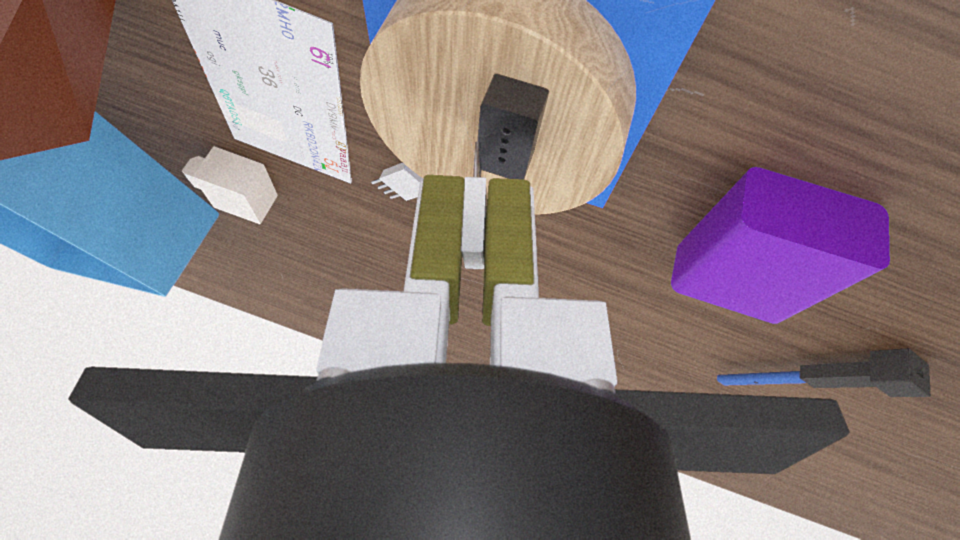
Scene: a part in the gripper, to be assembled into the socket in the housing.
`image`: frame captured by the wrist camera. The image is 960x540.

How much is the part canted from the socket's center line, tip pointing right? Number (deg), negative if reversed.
-18
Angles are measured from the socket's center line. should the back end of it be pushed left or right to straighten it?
left
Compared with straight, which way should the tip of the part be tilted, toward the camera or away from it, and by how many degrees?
Away from the camera, 8°
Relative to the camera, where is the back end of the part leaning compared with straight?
Away from the camera
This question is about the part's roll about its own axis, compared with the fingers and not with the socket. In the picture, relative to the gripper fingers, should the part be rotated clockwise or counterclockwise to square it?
It should be rotated clockwise.
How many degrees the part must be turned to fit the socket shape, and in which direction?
3° clockwise
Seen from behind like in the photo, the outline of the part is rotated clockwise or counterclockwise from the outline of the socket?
counterclockwise
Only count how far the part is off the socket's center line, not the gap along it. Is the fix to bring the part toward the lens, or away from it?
Toward the lens, 3 mm.
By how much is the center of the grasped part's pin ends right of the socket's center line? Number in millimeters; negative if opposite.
-5
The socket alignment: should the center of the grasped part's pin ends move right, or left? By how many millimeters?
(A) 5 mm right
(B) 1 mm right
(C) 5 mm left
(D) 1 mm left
A
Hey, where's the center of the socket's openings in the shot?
(503, 146)
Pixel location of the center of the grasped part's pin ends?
(478, 154)
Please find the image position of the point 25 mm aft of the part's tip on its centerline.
(473, 256)
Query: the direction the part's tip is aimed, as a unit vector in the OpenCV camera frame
[0.04, -0.97, 0.24]
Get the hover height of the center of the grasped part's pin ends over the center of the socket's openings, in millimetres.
3 mm
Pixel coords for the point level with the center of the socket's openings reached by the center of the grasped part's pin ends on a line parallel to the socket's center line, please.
(482, 145)
